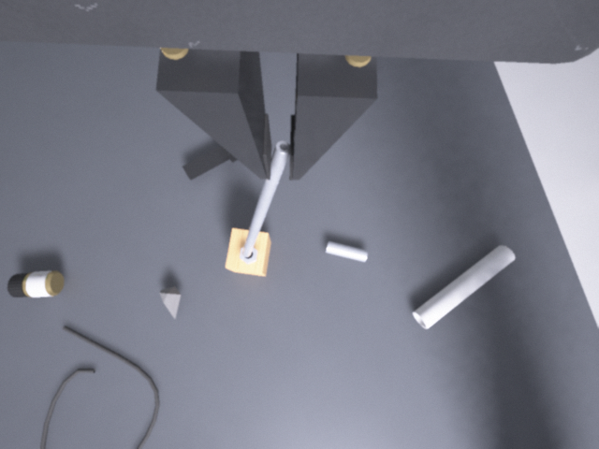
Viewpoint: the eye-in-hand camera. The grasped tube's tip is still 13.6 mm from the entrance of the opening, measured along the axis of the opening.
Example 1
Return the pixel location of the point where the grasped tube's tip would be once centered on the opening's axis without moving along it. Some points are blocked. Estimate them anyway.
(246, 252)

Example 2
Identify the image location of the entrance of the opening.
(248, 254)

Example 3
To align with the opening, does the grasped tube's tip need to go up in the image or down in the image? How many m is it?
Up, 0.001 m

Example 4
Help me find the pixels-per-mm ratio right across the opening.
1.2

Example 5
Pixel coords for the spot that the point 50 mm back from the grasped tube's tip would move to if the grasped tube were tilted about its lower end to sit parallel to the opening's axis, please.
(237, 243)

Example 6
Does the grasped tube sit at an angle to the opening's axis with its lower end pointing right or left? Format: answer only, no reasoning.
Left

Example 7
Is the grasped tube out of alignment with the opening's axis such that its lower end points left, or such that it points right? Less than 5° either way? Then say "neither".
Left

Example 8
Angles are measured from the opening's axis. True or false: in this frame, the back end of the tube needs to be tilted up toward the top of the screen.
False

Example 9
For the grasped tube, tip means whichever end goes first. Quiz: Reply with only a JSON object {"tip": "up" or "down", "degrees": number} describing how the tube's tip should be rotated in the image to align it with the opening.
{"tip": "up", "degrees": 13}

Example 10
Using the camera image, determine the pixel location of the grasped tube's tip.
(246, 253)

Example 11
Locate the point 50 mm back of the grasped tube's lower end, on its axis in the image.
(255, 227)

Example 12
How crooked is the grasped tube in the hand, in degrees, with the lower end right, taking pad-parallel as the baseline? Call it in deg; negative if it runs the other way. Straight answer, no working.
-13

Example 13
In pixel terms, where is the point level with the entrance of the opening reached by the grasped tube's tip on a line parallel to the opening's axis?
(248, 255)

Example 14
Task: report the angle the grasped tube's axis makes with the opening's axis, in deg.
18°
